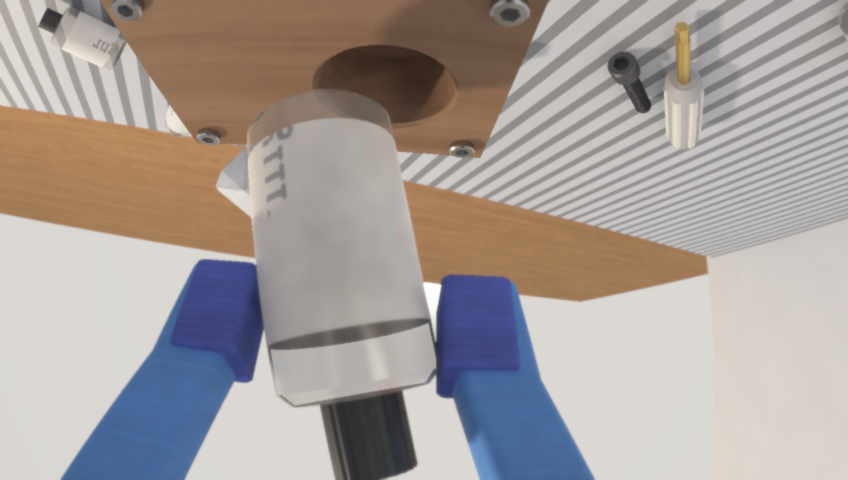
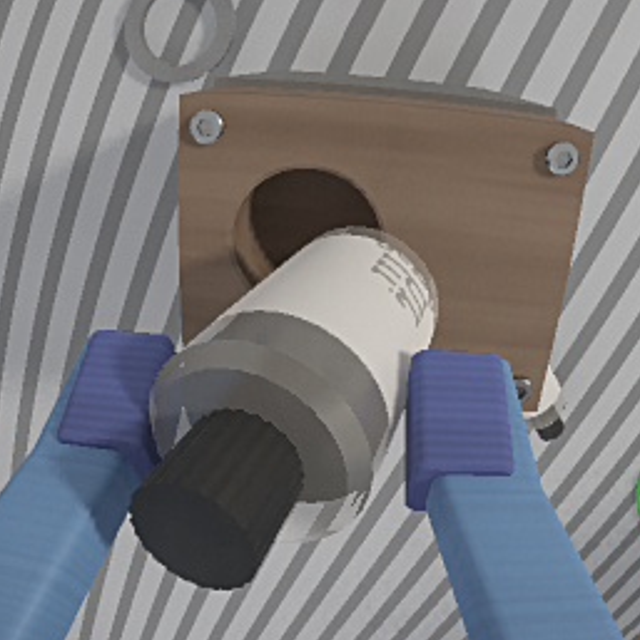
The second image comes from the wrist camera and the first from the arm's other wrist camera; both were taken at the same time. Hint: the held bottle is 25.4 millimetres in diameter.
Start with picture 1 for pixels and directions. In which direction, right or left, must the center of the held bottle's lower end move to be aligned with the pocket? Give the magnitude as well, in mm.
12 mm right
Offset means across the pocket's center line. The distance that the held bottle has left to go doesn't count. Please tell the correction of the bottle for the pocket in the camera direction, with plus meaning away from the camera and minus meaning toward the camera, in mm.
+4 mm
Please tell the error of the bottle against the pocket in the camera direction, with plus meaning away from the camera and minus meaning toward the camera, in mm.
-4 mm
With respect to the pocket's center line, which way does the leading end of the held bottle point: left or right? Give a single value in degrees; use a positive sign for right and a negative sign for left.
-13.7
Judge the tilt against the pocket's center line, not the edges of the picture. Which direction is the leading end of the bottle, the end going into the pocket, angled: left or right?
left
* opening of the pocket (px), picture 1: (385,91)
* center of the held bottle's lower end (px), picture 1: (317,124)
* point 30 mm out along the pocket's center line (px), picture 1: (372,238)
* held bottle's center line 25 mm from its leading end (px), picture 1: (336,260)
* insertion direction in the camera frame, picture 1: [0.04, -0.96, 0.28]
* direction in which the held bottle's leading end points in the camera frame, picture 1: [-0.20, -0.94, 0.26]
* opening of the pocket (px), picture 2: (305,243)
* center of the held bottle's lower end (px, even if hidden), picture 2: (364,298)
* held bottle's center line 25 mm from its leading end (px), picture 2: (314,366)
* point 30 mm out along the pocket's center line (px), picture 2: (281,309)
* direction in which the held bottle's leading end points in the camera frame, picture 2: [0.22, -0.37, 0.90]
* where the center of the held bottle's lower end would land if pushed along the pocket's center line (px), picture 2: (365,274)
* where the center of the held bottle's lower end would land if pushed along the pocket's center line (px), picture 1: (326,73)
